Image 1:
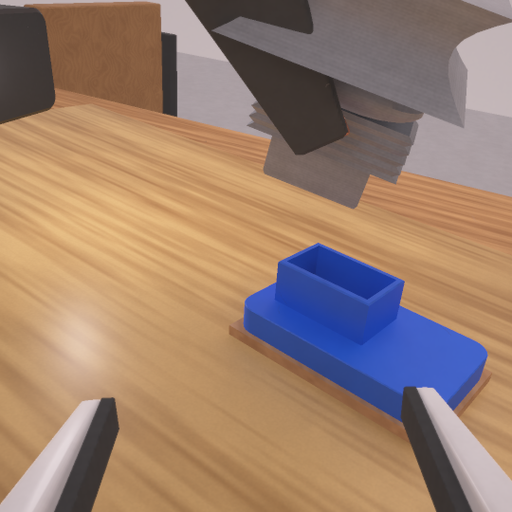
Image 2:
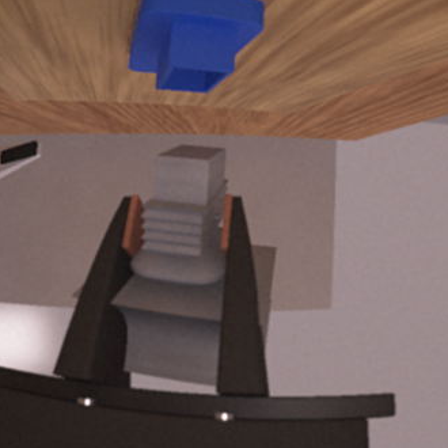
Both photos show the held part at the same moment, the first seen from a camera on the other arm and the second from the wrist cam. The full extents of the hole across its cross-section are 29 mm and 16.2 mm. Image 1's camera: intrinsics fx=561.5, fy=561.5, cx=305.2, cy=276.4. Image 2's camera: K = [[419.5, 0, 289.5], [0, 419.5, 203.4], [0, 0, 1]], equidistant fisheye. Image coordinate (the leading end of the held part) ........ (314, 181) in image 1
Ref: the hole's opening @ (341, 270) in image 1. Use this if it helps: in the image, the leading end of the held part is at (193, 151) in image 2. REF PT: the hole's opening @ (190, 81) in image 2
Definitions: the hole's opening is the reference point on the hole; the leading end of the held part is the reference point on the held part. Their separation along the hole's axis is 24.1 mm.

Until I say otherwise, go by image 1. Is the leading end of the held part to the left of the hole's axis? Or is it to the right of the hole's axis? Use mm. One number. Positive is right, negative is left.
-11.3
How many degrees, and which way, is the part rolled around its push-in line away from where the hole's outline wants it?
25° counterclockwise.
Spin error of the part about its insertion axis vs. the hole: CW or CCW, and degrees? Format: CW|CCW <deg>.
CCW 25
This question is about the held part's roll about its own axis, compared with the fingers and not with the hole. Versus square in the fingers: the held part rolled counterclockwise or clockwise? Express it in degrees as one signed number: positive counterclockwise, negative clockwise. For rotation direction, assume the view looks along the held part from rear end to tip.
1
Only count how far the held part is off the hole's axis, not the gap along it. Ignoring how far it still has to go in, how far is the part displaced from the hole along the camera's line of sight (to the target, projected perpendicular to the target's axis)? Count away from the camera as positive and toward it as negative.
+6.5 mm
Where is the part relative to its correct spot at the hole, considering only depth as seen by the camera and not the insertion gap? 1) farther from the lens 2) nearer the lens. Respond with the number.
1
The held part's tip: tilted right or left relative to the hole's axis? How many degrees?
Left, 11 degrees
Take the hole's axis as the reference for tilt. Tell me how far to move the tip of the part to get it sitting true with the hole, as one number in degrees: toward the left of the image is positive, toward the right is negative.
-11°
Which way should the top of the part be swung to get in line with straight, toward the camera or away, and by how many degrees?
Away from the camera, 6°
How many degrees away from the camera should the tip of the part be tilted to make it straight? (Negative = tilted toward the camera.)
-6°
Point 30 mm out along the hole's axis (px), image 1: (356, 174)
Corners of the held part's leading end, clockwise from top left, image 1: (279, 155), (361, 188), (353, 209), (264, 174)
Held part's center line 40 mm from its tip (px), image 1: (362, 41)
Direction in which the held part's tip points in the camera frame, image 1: [-0.28, 0.76, 0.58]
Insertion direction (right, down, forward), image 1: [-0.11, 0.86, 0.49]
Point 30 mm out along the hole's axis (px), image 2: (187, 172)
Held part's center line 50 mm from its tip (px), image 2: (188, 304)
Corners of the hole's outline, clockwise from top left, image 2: (173, 67), (226, 72), (204, 92), (161, 89)
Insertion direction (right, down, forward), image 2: [0.02, -1.00, -0.04]
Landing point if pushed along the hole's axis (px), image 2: (197, 71)
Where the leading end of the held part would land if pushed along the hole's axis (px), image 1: (305, 255)
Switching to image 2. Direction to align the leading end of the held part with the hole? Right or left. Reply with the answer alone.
Left
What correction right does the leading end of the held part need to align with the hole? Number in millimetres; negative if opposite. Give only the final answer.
-1.8
